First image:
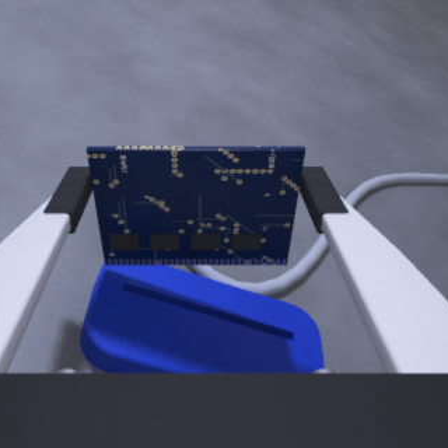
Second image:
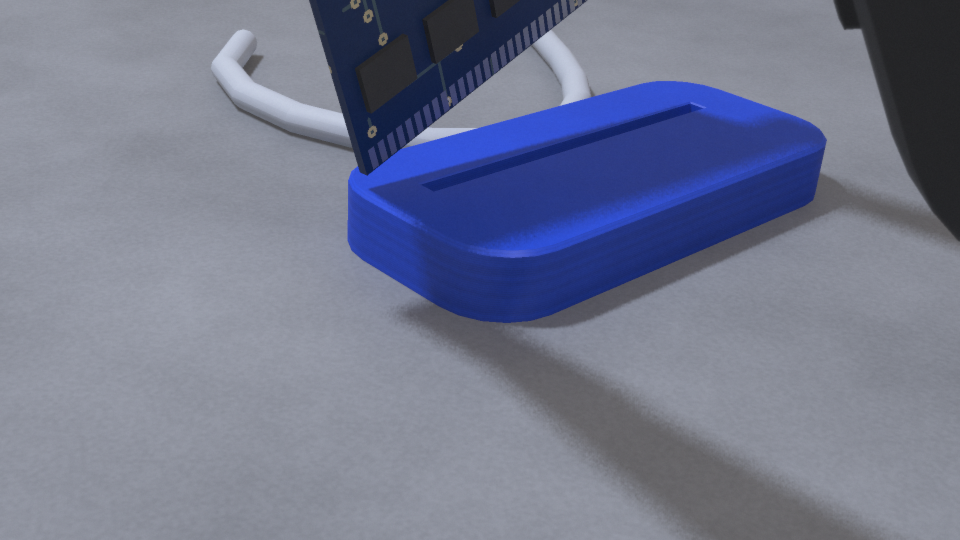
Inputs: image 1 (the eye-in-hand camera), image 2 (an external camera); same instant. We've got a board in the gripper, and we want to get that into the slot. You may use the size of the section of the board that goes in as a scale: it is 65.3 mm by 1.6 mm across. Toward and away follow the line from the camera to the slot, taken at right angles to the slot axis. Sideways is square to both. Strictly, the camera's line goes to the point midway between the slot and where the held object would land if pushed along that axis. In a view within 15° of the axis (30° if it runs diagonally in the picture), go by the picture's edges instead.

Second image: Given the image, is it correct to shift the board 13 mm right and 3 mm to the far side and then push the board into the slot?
Not yet. Swing the board's rear end 11° right and 17° to the far side, pivoting on its bottom. Roll it 5° clockwise, as seen from its rear end. Then make that move, and push it straight in.
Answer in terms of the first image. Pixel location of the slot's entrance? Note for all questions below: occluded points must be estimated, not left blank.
(211, 311)
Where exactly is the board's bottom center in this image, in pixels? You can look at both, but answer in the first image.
(196, 264)
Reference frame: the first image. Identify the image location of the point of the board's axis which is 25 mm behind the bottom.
(196, 216)
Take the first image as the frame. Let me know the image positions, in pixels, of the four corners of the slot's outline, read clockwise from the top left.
(124, 281), (294, 332), (294, 340), (122, 289)
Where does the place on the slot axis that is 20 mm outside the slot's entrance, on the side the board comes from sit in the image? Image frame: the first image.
(231, 279)
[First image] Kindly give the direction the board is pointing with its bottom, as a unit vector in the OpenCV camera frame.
[0.00, 0.80, 0.60]
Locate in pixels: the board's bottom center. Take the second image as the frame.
(503, 63)
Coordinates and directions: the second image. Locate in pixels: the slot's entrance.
(576, 141)
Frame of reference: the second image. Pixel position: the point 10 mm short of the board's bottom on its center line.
(494, 10)
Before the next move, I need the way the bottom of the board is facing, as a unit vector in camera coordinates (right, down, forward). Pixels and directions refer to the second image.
[0.16, 0.71, 0.68]
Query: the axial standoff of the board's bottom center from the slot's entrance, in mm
14
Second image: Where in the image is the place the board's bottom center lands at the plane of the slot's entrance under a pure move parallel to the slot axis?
(497, 142)
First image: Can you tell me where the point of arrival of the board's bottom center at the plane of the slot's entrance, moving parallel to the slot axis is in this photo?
(183, 285)
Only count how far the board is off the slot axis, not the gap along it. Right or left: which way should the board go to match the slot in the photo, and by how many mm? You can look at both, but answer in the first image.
Right, 13 mm
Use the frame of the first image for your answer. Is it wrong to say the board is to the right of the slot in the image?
Yes
